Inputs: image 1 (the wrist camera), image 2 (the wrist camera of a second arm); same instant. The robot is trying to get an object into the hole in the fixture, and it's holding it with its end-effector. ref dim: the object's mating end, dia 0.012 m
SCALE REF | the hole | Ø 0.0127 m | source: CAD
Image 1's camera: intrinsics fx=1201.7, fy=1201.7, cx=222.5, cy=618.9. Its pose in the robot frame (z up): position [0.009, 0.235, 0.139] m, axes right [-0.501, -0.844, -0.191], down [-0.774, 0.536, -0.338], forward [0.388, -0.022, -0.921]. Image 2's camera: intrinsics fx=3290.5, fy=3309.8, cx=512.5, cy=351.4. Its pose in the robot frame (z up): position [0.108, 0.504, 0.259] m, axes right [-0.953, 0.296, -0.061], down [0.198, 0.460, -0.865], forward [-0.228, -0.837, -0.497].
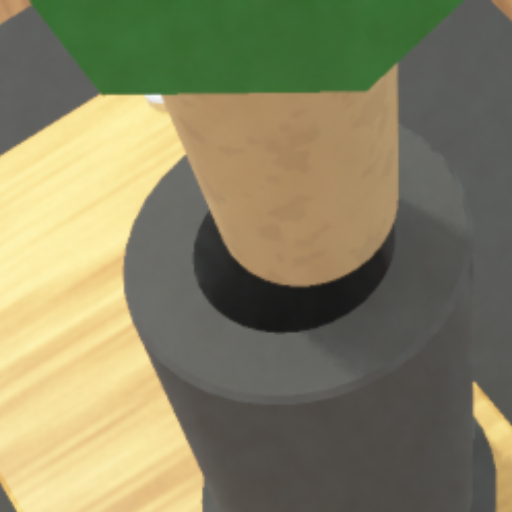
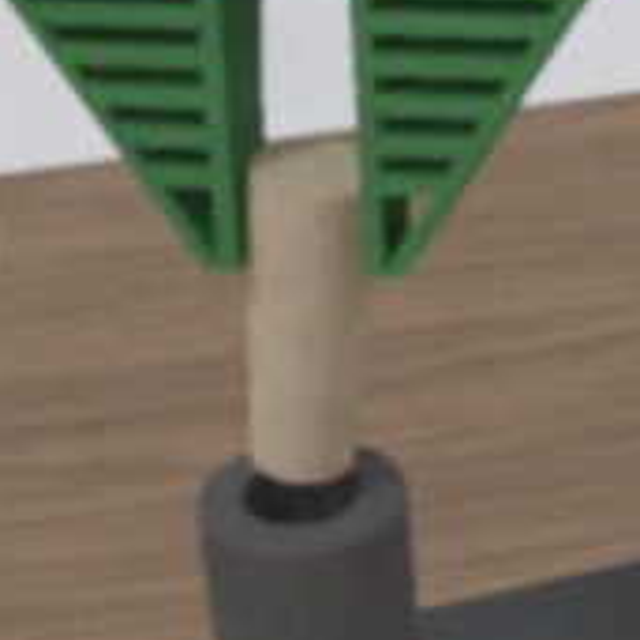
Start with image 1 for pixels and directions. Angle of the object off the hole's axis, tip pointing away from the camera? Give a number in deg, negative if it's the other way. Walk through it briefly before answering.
If it were straight, the object would be seen about 40° from end-on
It's seen about 32° from end-on
Its upper end leans 40 - 32 = 8° toward the camera, so its tip points away from the camera
Answer: 8
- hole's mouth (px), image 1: (292, 245)
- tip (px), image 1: (306, 202)
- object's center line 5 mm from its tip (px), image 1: (296, 152)
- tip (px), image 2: (302, 453)
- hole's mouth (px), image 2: (301, 492)
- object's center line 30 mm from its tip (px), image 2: (313, 198)
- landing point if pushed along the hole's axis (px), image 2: (306, 485)
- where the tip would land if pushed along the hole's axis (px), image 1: (314, 244)
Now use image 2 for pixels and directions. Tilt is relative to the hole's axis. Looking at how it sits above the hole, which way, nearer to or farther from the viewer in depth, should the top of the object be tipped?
Away from the viewer
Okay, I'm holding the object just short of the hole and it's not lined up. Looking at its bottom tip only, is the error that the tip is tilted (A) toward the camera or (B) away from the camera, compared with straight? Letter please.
B
